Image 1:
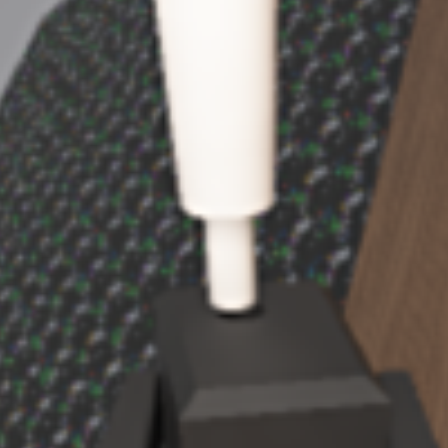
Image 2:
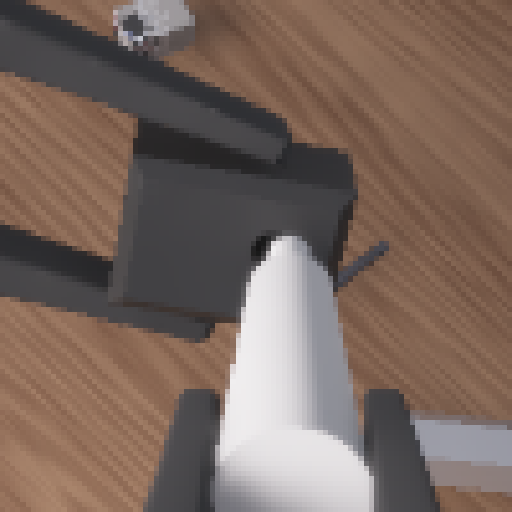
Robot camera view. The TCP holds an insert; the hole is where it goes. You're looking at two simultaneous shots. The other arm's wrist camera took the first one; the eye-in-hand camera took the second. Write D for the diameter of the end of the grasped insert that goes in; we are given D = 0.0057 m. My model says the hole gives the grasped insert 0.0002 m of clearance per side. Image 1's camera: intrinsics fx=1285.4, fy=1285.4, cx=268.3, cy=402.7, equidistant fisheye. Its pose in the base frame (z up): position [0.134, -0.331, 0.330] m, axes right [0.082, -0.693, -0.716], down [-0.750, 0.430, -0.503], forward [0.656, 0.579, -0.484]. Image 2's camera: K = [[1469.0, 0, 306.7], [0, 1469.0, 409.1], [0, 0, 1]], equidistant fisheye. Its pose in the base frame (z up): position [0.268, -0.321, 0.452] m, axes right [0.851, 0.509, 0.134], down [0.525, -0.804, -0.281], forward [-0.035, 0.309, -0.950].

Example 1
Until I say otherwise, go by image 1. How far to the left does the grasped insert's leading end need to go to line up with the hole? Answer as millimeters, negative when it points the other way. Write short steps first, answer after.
Tip at (233, 299), hole at (240, 310)
Gap along the axis ≈ 0.5 mm
Pushed straight in, it lands at (233, 302)
Its miss has a component of 6.6 px to the left
Scale that way ≈ 8.12 px/mm
Offset = 6.6 / 8.12 = 0.8 mm
Final answer: -0.8

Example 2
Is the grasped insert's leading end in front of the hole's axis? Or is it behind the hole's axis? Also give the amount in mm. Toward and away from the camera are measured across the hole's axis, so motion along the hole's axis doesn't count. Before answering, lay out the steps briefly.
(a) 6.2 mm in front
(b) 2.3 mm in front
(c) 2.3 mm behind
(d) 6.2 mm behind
Image 1: tip at (233, 299), hole at (240, 310)
Image 2: tip at (290, 253), hole at (272, 252)
Let g be the gap along the axis, d the offset away from image 1's camera, and s the offset to the right in image 1
s ≈ -0.8 mm
In image 1 it looks 1.4 mm out along the axis: 0.91 g + 0.42 d = 1.4
In image 2 it looks 2.4 mm across the axis (right is positive): 0.92 d - 0.39 s = 2.4
Solving: g = 0.5 mm, d = 2.3 mm
Final answer: c

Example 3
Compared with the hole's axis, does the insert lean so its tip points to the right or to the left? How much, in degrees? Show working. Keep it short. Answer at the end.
Tip at (233, 299)
30 mm back along its center line: (220, 66)
If it were straight, that would be at (230, 62)
The difference has a component of 10.8 px to the left
At about 8.73 px/mm, that's 10.8 / 8.73 = 1.2 mm
Its back end leans asin(1.2 / 30) = 2° that way, so its tip points to the right
Final answer: Right, 2 degrees

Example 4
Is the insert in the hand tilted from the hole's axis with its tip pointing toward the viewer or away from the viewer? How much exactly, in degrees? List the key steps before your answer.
If it were straight, the insert would be seen about 66° from end-on
It's seen about 63° from end-on
Its back end leans 66 - 63 = 3° toward the viewer, so its tip points away from the viewer
Final answer: Away, 3 degrees
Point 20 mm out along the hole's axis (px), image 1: (238, 154)
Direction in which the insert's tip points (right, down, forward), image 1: [0.04, 0.85, 0.53]
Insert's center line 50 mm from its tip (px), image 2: (291, 424)
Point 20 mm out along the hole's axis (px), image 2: (276, 318)
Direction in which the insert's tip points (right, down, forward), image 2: [-0.01, -0.47, 0.88]
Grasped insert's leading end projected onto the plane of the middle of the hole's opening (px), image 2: (290, 252)
